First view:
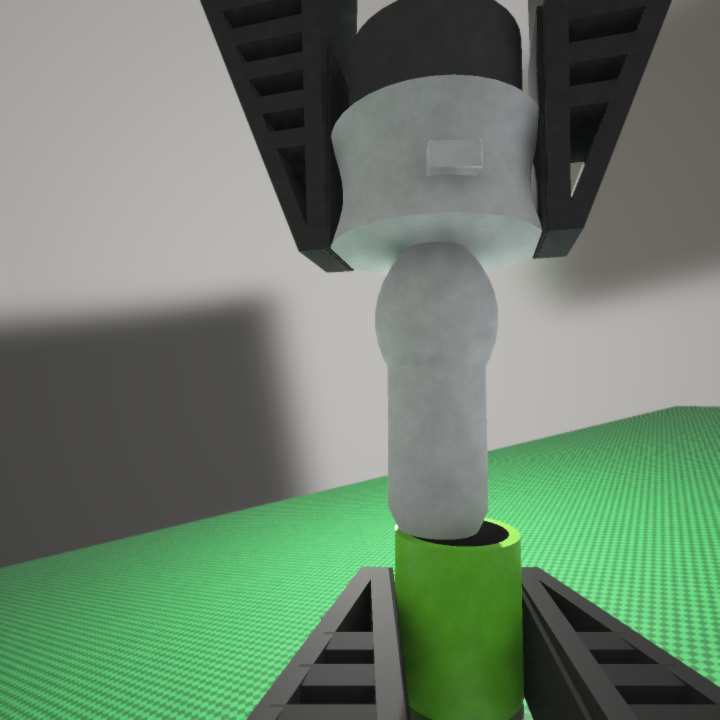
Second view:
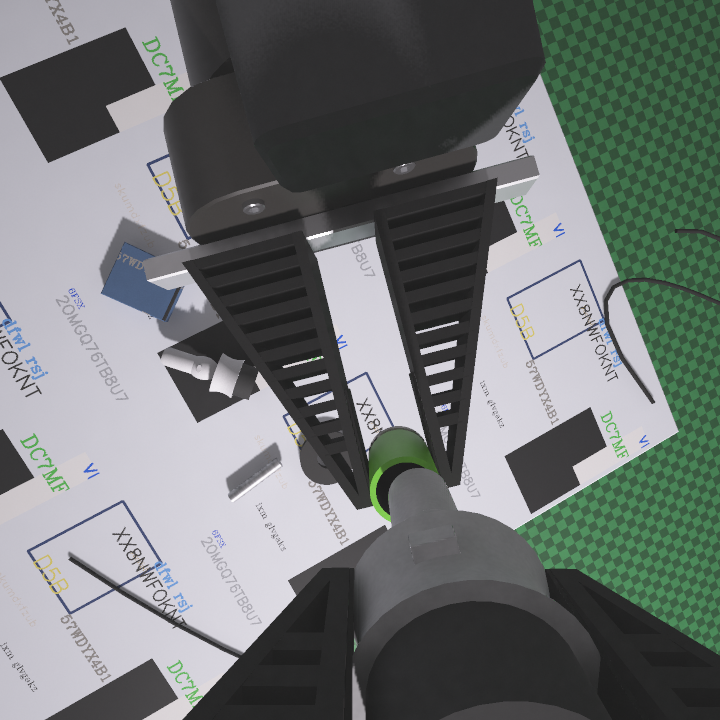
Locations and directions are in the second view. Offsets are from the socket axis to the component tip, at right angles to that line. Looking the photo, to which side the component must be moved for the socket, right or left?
Left
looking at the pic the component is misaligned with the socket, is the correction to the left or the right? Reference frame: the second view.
to the left
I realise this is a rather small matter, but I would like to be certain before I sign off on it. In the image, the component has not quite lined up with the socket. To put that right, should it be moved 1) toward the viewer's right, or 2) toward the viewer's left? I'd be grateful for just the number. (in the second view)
2
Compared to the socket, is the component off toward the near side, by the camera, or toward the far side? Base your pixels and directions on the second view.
Toward the far side, 1 mm.
